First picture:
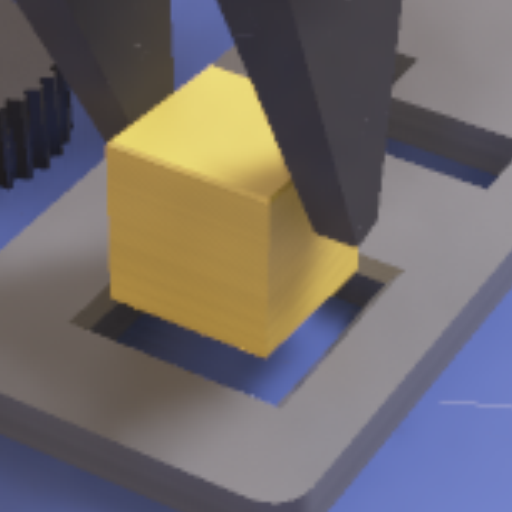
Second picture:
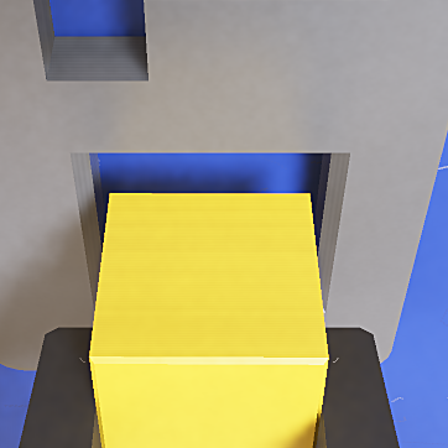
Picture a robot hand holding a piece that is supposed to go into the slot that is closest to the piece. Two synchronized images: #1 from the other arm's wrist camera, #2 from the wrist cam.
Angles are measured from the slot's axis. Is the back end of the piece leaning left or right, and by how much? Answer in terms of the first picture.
Right, 2.1°

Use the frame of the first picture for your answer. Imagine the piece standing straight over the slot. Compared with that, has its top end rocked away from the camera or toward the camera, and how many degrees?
Away from the camera, 3.8 degrees.
